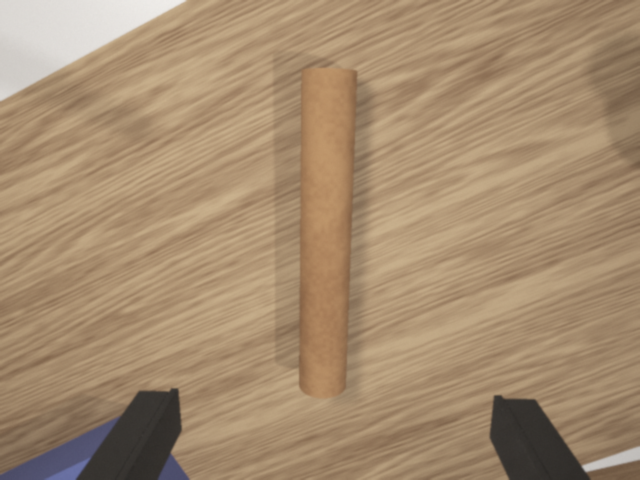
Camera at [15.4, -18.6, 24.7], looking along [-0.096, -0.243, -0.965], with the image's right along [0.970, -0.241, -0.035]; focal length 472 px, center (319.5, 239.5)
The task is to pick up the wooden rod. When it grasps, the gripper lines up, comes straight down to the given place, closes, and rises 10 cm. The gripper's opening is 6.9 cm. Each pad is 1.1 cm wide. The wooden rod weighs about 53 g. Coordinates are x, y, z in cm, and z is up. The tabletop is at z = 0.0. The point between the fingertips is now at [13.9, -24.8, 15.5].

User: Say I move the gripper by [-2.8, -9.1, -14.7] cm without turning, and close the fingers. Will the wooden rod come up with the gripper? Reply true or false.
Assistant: false
